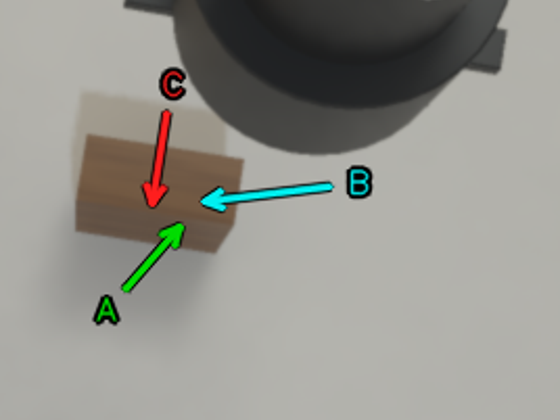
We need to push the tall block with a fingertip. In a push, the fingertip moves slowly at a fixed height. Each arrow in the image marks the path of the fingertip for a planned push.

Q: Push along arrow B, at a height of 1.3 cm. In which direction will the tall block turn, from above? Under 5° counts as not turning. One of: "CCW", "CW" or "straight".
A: straight
